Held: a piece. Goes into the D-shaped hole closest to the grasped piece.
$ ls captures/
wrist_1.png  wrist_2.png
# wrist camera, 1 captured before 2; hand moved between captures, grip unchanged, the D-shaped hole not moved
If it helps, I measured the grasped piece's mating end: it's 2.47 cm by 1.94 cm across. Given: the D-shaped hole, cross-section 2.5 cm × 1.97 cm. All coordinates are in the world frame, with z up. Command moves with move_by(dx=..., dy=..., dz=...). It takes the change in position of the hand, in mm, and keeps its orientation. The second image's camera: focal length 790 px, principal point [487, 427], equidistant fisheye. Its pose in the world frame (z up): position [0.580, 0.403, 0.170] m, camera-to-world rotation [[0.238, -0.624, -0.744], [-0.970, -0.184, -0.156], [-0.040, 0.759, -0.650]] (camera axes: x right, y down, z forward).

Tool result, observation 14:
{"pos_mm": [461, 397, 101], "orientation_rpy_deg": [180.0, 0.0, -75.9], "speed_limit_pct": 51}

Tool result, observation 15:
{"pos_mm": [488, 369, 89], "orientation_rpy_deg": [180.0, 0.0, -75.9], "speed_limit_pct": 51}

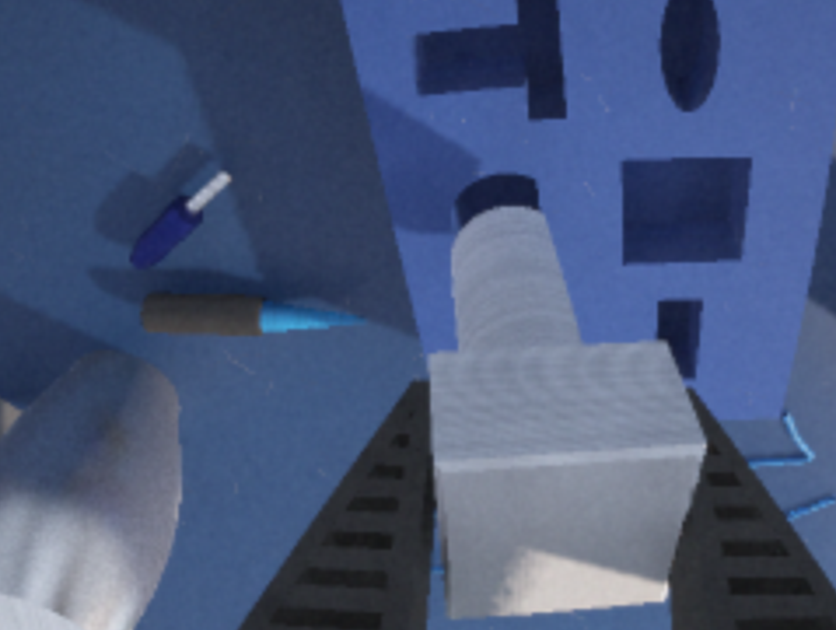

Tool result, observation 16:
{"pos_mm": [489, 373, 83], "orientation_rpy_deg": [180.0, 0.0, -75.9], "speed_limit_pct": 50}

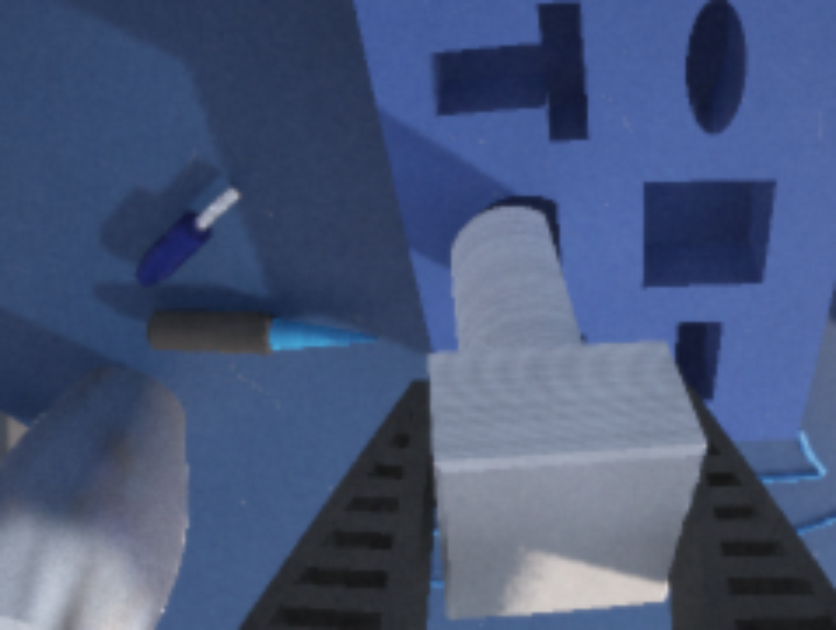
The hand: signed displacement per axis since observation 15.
[1, 4, -6]

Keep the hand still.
move_by(dx=0, dy=0, dz=0)
